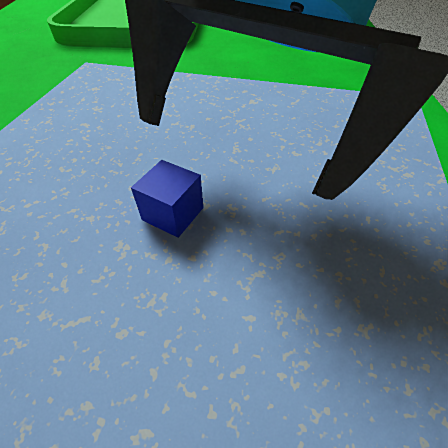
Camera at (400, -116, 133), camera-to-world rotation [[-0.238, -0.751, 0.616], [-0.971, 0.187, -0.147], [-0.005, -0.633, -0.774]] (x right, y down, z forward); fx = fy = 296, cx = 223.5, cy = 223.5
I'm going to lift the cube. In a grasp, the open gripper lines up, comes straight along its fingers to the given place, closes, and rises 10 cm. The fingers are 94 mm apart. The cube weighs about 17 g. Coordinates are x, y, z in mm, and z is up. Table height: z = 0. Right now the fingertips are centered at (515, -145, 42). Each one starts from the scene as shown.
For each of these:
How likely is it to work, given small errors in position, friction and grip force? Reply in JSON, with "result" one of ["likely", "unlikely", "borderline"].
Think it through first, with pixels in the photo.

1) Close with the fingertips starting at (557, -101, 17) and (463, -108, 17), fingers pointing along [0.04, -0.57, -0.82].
Open fingertips: (140, 158) and (171, 288)
Their height above the table: 17 mm
Way in: clear.
The fingers overlap it by 13 mm from their tips.
They meet a corner or a slope.
That's too steep for friction to hold.
Answer: {"result": "unlikely"}

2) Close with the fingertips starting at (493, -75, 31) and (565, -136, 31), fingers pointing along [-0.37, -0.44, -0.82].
Open fingertips: (84, 229) and (191, 122)
Their height above the table: 31 mm
Way in: clear.
Between the pads: nothing. They close 3 mm short of it.
Answer: {"result": "unlikely"}

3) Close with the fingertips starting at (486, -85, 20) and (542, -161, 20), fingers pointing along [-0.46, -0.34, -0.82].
Open fingertips: (114, 250) and (240, 153)
Their height above the table: 20 mm
Way in: clear.
The fingers overlap it by 10 mm from their tips.
Width at the pads: 28 mm
Once gripped, the pads press on it about 5° from head-on.
Weight: about 17 g
Center of mass: (169, 198)
The pads can hold that.
Answer: {"result": "likely"}

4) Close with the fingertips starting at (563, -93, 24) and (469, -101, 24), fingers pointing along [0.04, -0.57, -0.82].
Open fingertips: (125, 144) and (150, 271)
Their height above the table: 24 mm
Way in: clear.
The fingers overlap it by 3 mm from their tips.
They meet a corner or a slope.
That's too steep for friction to hold.
Answer: {"result": "unlikely"}

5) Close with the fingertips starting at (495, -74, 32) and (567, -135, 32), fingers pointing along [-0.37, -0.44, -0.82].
Open fingertips: (82, 225) and (190, 120)
Their height above the table: 32 mm
Way in: clear.
Between the pads: nothing. They close 4 mm short of it.
Answer: {"result": "unlikely"}

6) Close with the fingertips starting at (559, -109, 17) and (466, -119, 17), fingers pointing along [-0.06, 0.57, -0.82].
Open fingertips: (154, 153) and (194, 277)
Their height above the table: 17 mm
Way in: clear.
The fingers overlap it by 15 mm from their tips.
Width at the pads: 36 mm
Once gripped, the pads press on it head-on.
Weight: about 17 g
Center of mass: (169, 198)
The pads can hold that.
Answer: {"result": "likely"}

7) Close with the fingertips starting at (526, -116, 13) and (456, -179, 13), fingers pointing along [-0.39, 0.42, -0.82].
Open fingertips: (172, 192) and (327, 271)
Their height above the table: 13 mm
Way in: a finger hits the cube at (177, 166).
Answer: {"result": "unlikely"}
